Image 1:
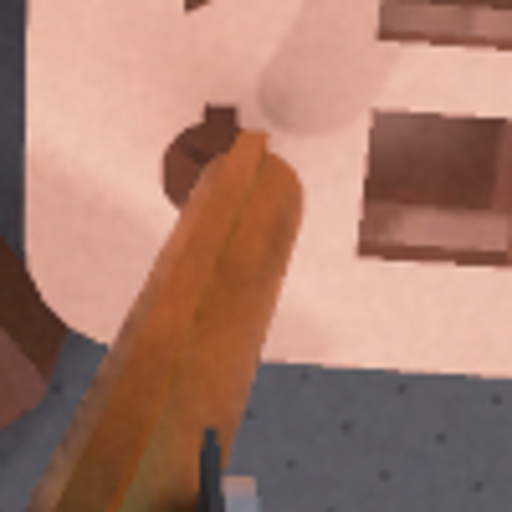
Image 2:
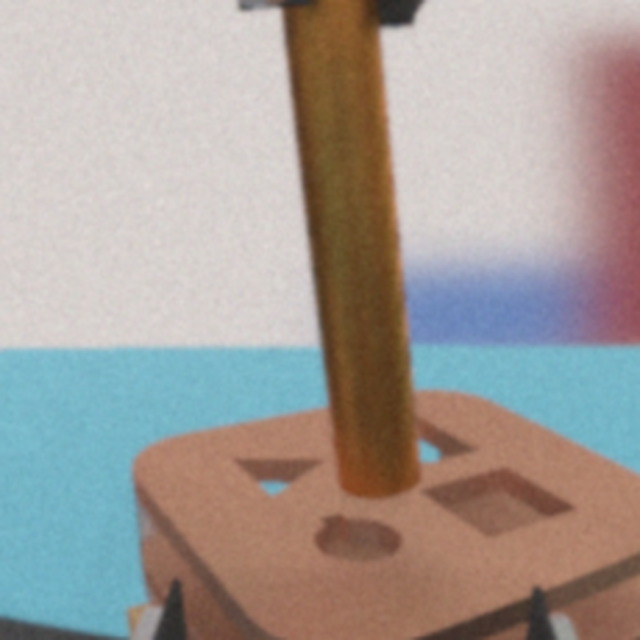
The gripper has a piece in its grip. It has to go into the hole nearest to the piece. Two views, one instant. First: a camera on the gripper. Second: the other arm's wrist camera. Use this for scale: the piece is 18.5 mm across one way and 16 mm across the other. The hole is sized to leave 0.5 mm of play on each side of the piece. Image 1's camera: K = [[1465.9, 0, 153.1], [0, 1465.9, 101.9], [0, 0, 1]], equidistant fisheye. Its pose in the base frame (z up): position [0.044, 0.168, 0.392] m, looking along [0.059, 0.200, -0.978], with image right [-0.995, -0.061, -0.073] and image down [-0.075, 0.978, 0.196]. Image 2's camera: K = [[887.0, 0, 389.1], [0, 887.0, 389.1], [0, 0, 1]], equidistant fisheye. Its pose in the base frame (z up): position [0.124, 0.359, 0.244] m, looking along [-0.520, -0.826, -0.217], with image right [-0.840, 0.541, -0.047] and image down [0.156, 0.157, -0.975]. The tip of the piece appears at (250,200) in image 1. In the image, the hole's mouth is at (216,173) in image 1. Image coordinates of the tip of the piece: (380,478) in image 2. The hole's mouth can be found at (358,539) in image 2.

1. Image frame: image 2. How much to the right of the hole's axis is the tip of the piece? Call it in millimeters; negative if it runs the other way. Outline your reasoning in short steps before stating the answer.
Tip at (380,478), hole at (358,539)
Gap along the axis ≈ 11.3 mm
Pushed straight in, it lands at (378,530)
Its miss has a component of 20.0 px to the right
Scale that way ≈ 5.19 px/mm
Offset = 20.0 / 5.19 = 3.9 mm
=> 3.9
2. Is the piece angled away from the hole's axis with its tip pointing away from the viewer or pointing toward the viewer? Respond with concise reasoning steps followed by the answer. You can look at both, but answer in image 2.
If it were straight, the piece would be seen about 65° from end-on
It's seen about 63° from end-on
Its rear end leans 65 - 63 = 2° toward the viewer, so its tip points away from the viewer
=> away
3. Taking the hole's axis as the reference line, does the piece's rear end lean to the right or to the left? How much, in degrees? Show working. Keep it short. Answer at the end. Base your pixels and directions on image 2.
Tip at (380,478)
50 mm back along its center line: (351,216)
If it were straight, that would be at (388,213)
The difference has a component of 37.2 px to the left
At about 5.85 px/mm, that's 37.2 / 5.85 = 6.4 mm
Its rear end leans asin(6.4 / 50) = 7° that way, so its tip points to the right
=> 7° left
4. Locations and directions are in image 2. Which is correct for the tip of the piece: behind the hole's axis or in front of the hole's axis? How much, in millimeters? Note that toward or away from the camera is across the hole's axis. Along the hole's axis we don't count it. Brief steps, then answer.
Image 2: tip at (380,478), hole at (358,539)
Image 1: tip at (250,200), hole at (216,173)
Let g be the gap along the axis, d the offset away from image 2's camera, and s the offset to the right in image 2
s ≈ 3.9 mm
In image 2 it looks 11.6 mm out along the axis: 0.87 g + 0.49 d - 0.01 s = 11.6
In image 1 it looks 3.3 mm out along the axis: 0.39 g - 0.8 d + 0.47 s = 3.3
Solving: g = 11.3 mm, d = 3.7 mm
=> 3.7 mm behind
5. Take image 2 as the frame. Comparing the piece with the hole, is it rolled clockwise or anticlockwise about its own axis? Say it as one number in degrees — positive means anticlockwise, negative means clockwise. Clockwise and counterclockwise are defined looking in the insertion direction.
0
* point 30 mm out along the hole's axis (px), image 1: (206,261)
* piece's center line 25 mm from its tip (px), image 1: (221,270)
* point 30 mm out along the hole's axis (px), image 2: (361,391)
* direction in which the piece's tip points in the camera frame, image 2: [0.09, 0.92, 0.37]
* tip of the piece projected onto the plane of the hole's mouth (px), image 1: (251,170)
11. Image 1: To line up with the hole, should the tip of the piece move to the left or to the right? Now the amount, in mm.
5.2 mm left
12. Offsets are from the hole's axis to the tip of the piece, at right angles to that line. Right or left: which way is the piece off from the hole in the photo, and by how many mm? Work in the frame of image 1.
Right, 5.2 mm
